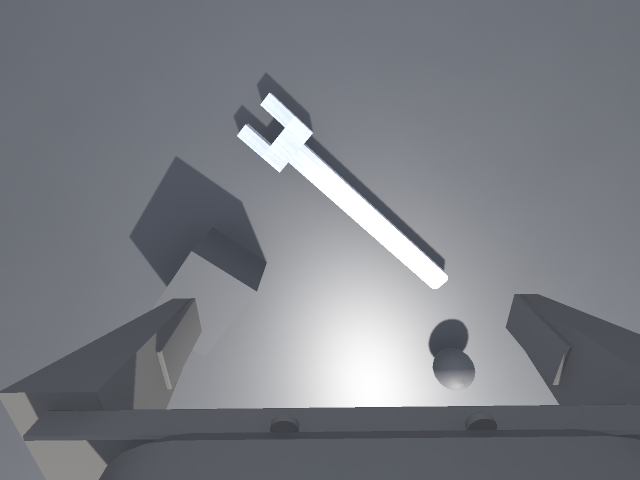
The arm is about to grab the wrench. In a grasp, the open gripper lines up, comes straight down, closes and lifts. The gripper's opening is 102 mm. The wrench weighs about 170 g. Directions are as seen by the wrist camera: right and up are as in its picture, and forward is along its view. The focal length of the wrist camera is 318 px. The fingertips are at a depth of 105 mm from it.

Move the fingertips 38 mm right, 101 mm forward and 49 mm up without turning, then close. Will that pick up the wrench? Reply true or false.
true
